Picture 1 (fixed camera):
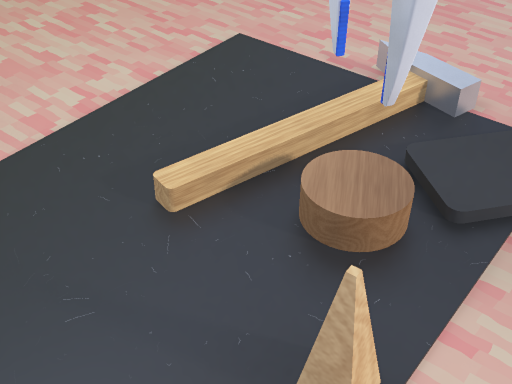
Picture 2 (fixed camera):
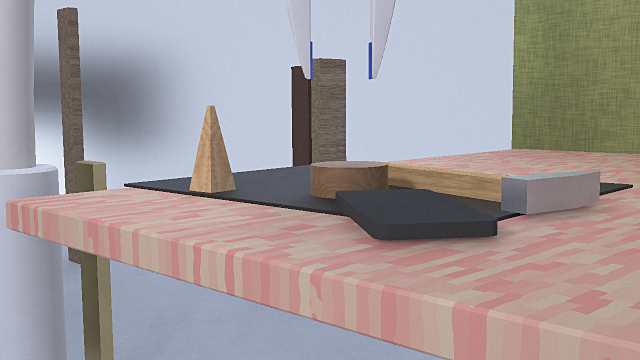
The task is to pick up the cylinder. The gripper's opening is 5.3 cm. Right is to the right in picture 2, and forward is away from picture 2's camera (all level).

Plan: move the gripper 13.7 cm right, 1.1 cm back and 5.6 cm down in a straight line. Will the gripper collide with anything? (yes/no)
no
